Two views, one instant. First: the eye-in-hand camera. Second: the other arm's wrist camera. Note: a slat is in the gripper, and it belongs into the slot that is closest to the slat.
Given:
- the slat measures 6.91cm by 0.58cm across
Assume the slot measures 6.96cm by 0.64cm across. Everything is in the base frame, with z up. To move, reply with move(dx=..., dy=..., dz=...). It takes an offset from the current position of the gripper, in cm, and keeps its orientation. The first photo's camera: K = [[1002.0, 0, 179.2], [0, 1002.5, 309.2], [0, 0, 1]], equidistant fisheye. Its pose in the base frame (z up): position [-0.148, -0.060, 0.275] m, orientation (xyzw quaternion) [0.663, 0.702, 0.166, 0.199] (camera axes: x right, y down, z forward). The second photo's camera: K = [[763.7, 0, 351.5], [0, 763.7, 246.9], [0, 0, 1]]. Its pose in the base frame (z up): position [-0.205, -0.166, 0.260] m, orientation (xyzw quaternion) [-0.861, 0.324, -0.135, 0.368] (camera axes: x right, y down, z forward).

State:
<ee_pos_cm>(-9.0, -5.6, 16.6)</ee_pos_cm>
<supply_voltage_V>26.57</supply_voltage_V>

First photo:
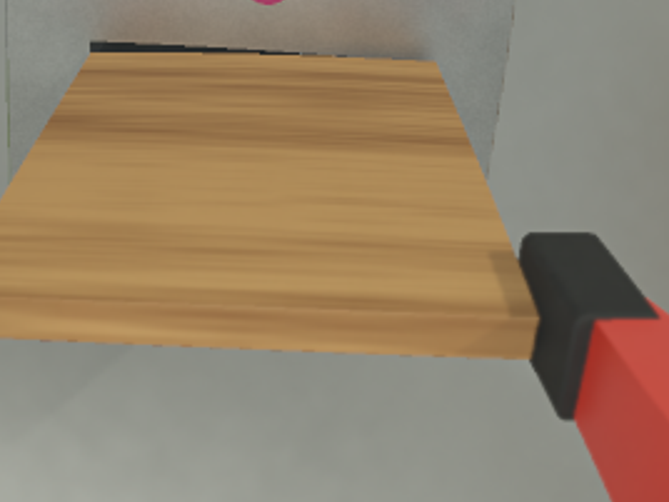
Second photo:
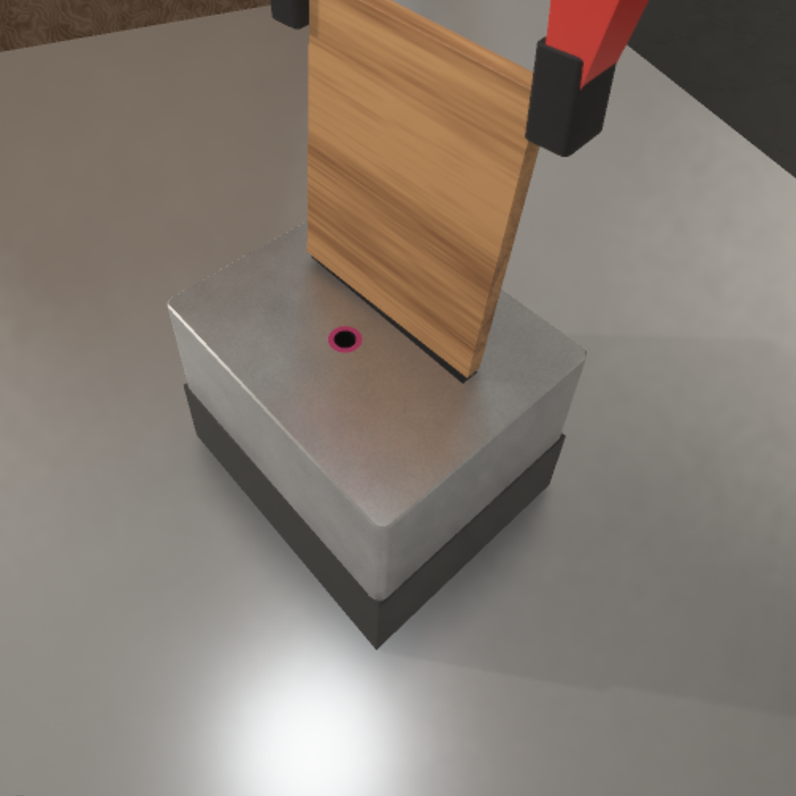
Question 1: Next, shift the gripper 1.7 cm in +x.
move(dx=1.7, dy=0.0, dz=0.0)
